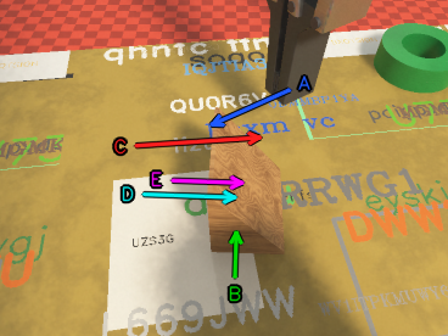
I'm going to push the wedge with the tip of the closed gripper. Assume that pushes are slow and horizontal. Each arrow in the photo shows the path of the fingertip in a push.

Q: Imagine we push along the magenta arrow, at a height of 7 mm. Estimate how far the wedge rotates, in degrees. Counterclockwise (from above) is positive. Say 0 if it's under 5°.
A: -45
